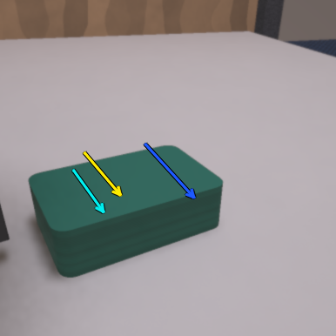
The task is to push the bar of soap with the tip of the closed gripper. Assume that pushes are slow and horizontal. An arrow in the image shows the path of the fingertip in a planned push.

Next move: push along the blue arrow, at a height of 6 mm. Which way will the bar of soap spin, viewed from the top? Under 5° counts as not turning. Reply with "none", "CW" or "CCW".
CW
